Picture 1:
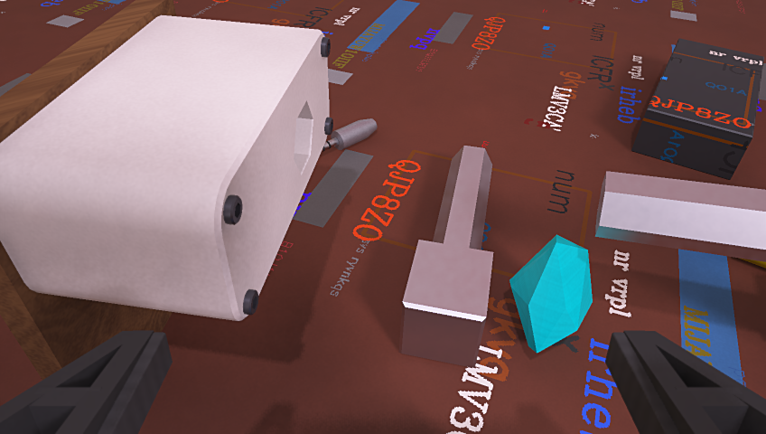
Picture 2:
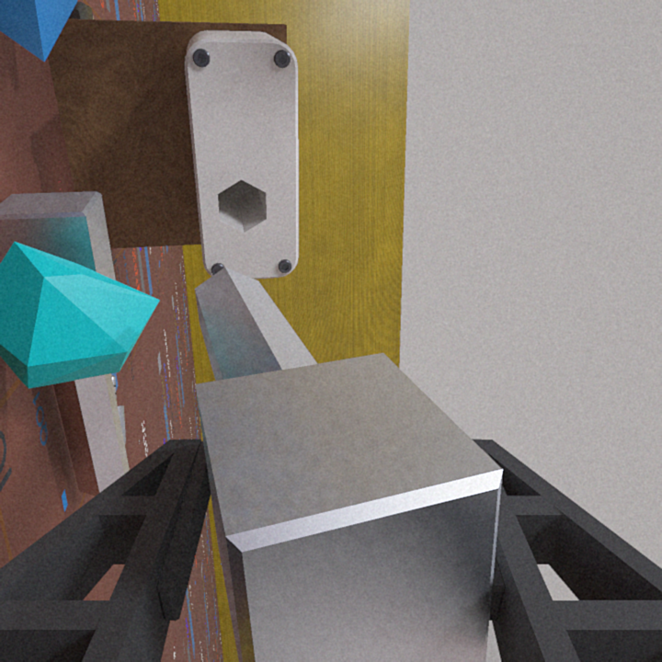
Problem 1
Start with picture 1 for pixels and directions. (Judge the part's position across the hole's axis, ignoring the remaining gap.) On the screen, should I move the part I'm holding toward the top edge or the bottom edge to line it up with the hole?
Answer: top
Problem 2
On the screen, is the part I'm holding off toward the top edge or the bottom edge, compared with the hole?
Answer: bottom
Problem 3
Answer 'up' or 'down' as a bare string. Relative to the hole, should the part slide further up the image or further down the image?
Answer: up
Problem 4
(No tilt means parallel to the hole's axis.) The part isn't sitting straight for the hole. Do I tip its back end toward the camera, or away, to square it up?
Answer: Away
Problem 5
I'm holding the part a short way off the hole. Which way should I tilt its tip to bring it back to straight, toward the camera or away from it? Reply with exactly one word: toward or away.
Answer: toward
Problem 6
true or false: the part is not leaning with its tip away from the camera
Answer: false
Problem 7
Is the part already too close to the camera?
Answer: No
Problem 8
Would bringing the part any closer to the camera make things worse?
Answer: No
